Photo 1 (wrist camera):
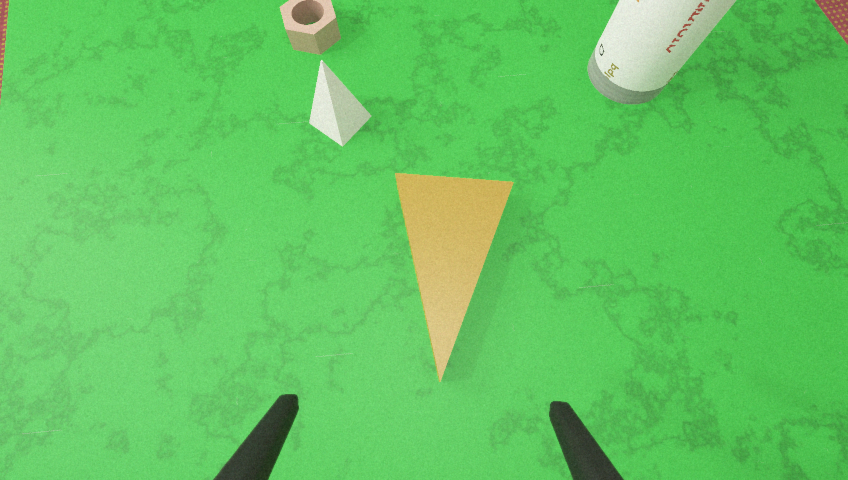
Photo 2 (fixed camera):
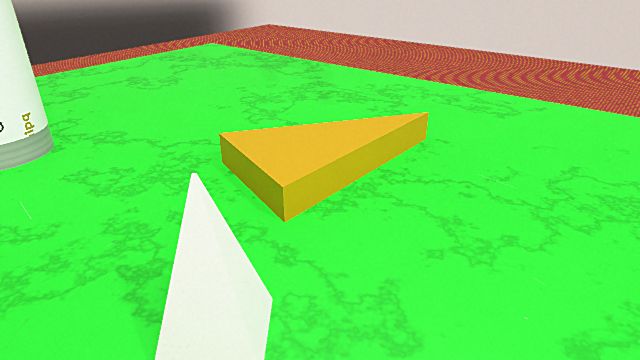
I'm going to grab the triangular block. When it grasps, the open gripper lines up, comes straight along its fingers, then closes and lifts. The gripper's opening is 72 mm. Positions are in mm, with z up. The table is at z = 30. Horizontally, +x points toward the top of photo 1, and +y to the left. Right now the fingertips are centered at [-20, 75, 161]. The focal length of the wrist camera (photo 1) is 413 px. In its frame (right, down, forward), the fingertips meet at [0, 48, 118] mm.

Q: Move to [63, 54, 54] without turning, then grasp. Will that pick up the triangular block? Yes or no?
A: No

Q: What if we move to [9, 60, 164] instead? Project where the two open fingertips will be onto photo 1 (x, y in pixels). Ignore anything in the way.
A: [354, 301] and [591, 307]

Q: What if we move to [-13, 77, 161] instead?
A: [296, 376] and [542, 382]

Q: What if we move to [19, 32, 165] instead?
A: [448, 268] and [682, 273]

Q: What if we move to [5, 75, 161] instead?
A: [306, 316] and [541, 322]

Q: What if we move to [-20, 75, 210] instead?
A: [218, 417] and [629, 428]

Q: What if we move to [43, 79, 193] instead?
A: [275, 154] and [547, 160]
